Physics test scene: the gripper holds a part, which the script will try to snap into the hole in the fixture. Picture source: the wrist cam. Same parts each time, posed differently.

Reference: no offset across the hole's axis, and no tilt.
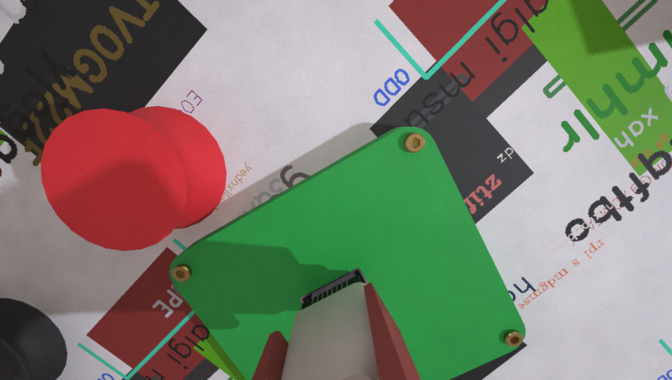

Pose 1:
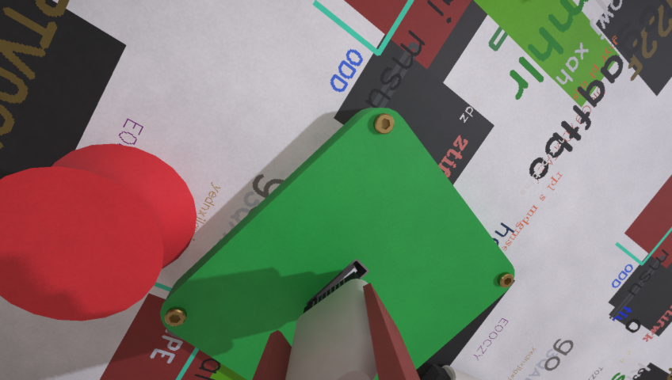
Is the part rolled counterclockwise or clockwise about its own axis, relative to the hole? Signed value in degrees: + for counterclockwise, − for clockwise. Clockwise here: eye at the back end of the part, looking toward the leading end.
-2.9

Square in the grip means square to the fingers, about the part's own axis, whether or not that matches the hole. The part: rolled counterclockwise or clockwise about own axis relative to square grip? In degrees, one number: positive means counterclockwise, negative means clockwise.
9.2
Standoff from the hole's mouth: 1.8 mm

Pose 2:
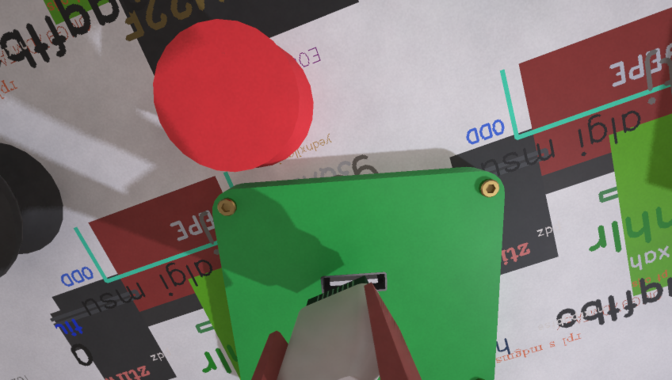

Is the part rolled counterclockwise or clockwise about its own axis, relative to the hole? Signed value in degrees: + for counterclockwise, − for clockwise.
23.6

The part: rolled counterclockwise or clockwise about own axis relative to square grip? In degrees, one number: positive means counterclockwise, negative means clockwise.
-2.1
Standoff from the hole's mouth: 6.5 mm

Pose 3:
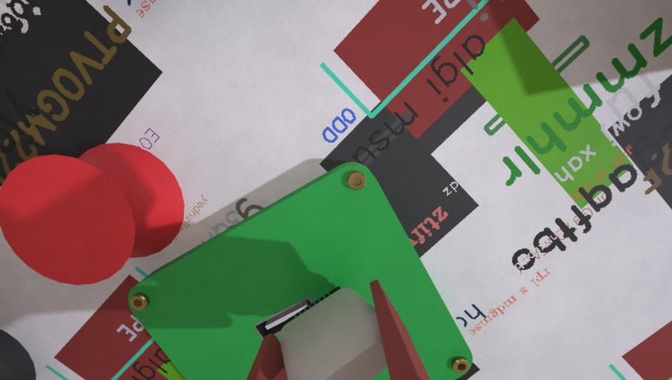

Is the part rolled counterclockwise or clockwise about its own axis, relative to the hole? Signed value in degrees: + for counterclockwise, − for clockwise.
-3.3

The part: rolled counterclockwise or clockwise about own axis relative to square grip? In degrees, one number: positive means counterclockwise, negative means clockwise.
-2.6
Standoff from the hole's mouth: 4.8 mm

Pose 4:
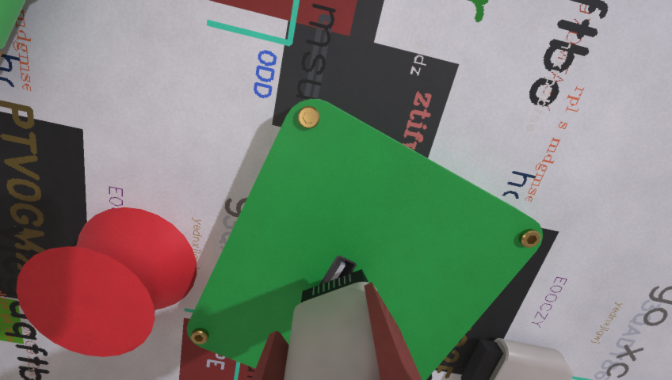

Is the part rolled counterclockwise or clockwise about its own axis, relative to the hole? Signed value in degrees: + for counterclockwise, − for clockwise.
-36.8

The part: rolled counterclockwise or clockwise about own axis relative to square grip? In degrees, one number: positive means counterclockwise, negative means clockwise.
-4.5
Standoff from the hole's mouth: 2.0 mm

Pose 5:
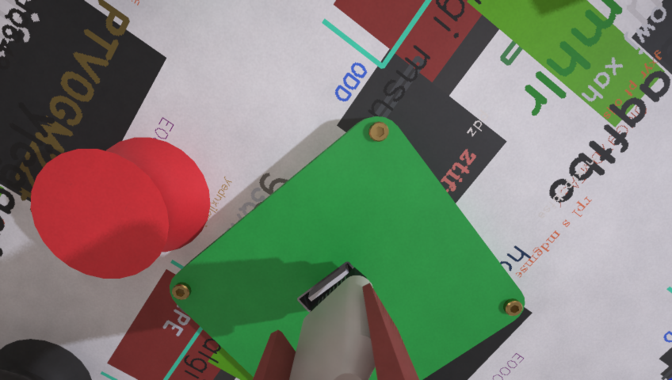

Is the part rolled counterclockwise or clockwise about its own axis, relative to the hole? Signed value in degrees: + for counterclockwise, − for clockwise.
8.4

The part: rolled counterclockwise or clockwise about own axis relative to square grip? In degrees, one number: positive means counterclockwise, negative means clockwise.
17.8
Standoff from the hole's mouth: 4.9 mm
